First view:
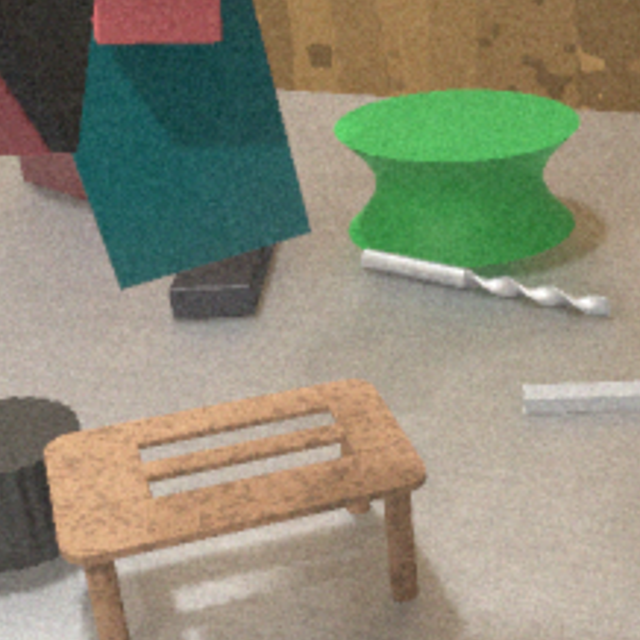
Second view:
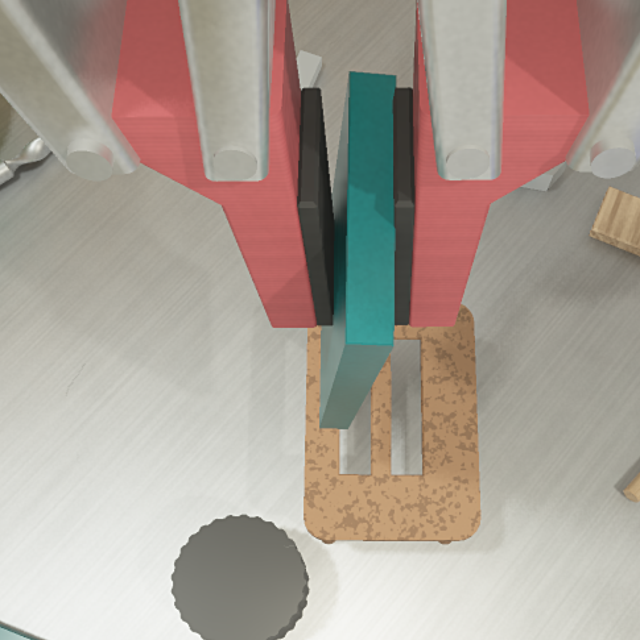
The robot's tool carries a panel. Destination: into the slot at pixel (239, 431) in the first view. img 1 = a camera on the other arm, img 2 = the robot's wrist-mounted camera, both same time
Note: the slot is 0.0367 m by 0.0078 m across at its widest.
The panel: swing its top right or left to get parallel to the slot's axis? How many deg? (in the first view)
8° right
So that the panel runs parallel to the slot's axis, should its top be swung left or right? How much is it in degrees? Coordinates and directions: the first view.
8° right
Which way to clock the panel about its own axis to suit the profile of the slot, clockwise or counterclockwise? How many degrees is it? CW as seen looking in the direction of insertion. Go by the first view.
0°
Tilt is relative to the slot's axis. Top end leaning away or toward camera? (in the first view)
toward
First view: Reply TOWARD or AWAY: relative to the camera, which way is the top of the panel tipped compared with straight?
TOWARD
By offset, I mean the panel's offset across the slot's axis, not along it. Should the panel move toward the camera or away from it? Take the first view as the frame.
toward
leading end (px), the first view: (214, 254)
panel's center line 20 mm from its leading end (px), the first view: (183, 152)
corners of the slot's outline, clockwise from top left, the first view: (137, 441), (328, 403), (338, 421), (142, 461)
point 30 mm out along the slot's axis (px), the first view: (218, 284)
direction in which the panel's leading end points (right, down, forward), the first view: [0.13, 0.80, 0.59]
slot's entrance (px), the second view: (355, 403)
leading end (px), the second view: (334, 346)
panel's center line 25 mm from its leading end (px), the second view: (344, 311)
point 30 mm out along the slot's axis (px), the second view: (357, 357)
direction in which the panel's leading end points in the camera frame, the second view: [-0.13, 0.09, 0.99]
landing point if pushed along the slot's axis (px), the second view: (336, 400)
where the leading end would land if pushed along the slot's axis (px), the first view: (238, 419)
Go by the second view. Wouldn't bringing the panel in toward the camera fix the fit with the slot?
Yes
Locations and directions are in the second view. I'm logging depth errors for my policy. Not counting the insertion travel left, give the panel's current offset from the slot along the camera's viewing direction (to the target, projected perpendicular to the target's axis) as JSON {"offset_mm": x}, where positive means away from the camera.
{"offset_mm": 0.8}
